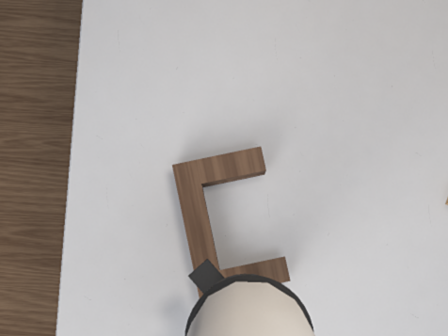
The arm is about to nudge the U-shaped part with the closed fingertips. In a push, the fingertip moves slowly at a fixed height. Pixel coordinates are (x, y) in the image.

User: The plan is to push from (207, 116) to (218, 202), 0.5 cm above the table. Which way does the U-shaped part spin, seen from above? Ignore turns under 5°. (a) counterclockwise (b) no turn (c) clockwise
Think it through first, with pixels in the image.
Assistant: In the image, it goes mostly down.
The center of mass is at (220, 225).
The push's line passes through the center of mass.
Pushing down, through the center of mass, slides it with almost no turn.
Answer: b
